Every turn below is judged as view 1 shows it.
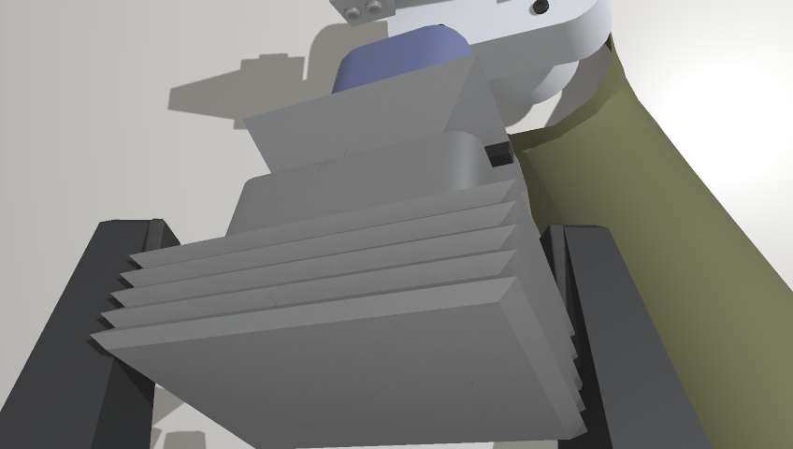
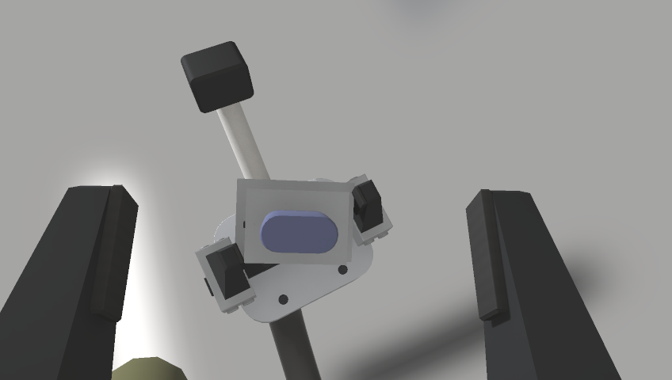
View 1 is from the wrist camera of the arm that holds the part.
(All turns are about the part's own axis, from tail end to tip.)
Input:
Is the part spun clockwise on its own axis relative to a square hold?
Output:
no
